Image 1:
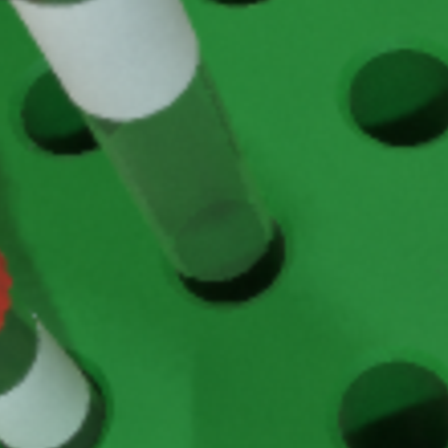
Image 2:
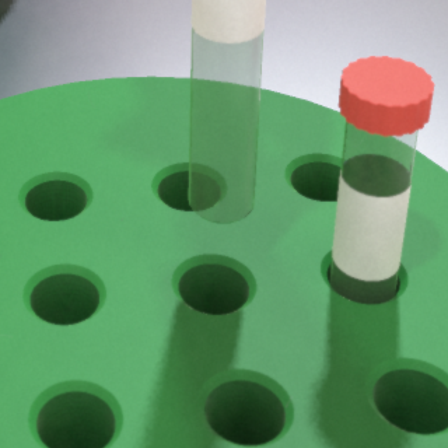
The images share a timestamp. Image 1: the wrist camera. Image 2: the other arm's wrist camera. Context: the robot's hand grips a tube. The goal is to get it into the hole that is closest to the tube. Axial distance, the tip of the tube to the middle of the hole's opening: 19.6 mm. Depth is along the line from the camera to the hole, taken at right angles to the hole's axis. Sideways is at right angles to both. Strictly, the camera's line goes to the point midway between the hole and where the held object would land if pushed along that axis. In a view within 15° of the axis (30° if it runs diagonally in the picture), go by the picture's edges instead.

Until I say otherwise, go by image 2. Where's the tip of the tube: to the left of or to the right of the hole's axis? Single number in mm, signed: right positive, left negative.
1

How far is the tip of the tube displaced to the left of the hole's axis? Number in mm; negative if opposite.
-1

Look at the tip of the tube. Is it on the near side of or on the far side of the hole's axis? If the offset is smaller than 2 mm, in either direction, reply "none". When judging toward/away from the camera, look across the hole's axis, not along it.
Far side
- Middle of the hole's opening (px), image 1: (226, 247)
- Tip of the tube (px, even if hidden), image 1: (217, 232)
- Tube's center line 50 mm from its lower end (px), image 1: (128, 57)
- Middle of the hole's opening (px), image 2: (213, 283)
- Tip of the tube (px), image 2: (221, 203)
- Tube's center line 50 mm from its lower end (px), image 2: (227, 23)
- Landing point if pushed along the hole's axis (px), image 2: (219, 265)
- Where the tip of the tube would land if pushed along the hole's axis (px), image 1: (242, 284)
